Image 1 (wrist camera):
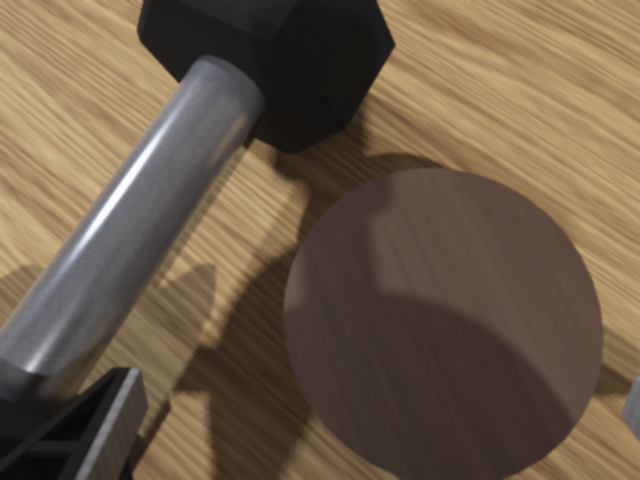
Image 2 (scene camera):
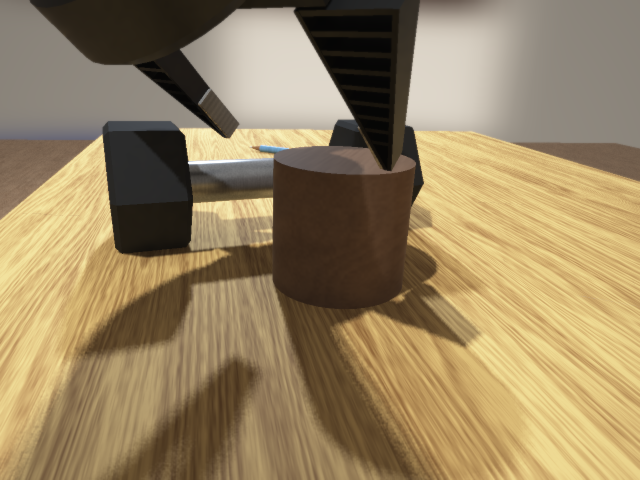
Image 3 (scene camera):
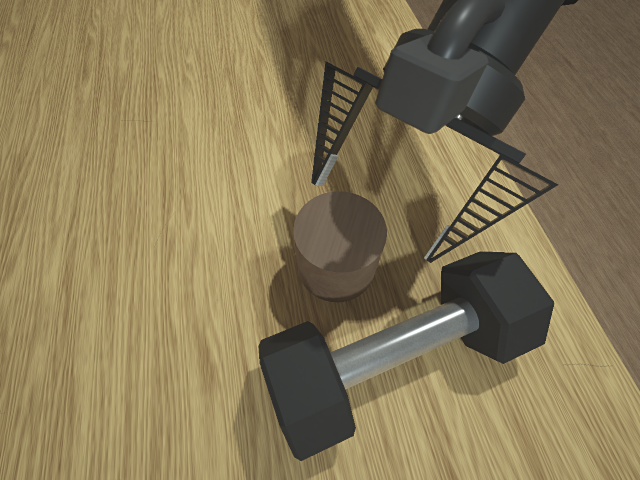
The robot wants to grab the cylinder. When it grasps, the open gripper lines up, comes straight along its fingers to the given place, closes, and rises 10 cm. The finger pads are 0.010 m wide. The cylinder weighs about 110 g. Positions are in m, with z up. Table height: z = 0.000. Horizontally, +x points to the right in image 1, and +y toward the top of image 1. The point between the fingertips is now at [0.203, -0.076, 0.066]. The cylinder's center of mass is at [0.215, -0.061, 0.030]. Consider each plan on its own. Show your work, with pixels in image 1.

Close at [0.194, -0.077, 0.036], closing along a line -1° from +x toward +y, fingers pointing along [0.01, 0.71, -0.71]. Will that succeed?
Open fingertips: [154, 393] and [519, 398]
Their height above the table: 0.036 m
Way in: a finger hits the cylinder at [544, 426].
Answer: No.

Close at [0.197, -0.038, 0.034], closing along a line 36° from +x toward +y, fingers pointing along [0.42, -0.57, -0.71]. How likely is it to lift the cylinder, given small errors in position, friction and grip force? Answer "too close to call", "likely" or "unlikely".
Open fingertips: [206, 342] and [469, 155]
Their height above the table: 0.034 m
Way in: clear.
The fingers overlap it by 0.009 m from their tips.
They only catch its edge, so the first finger pushes it aside.
Answer: unlikely
